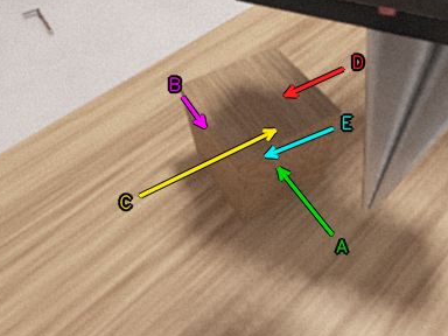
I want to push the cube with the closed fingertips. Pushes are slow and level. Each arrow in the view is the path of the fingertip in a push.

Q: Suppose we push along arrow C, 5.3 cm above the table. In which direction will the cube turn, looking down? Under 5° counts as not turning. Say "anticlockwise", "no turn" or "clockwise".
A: anticlockwise
